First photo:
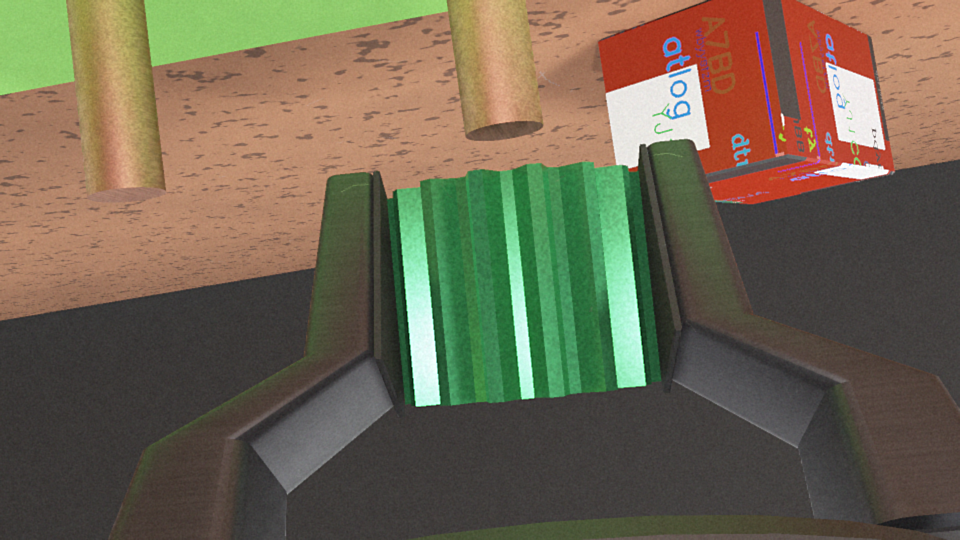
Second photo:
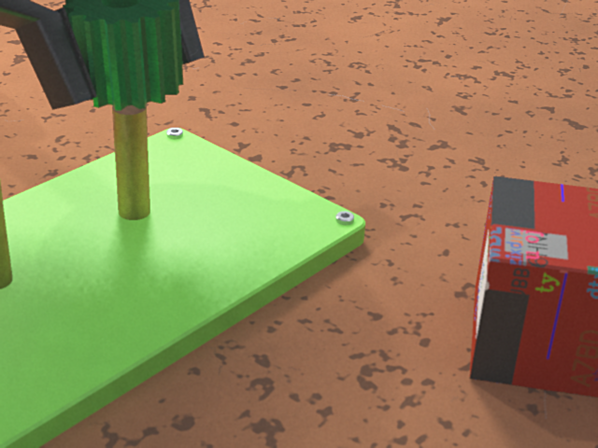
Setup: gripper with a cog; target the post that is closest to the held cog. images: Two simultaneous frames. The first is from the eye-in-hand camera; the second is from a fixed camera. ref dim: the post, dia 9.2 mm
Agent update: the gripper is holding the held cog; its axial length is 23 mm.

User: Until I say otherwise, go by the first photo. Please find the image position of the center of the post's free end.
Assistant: (504, 131)

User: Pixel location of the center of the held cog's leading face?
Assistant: (512, 188)

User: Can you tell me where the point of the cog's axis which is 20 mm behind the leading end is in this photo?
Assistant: (529, 361)

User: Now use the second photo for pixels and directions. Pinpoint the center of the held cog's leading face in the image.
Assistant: (128, 84)

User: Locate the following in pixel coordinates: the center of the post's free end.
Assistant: (129, 107)

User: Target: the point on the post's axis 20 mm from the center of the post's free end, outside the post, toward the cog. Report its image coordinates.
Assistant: (125, 37)

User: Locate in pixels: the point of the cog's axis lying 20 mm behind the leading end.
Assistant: (122, 13)

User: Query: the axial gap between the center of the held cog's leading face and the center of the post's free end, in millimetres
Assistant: 6.7 mm

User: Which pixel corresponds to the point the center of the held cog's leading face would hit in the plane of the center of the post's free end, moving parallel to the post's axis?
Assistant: (129, 107)

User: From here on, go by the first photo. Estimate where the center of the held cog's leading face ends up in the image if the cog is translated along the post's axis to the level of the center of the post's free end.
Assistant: (504, 131)

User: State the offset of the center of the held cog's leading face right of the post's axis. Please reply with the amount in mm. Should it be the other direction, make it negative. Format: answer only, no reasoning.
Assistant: 0.0

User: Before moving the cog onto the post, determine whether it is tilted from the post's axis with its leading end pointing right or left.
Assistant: Right

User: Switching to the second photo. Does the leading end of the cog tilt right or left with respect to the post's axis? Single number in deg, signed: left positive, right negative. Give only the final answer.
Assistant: -2

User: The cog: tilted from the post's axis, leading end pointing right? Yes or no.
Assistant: Yes
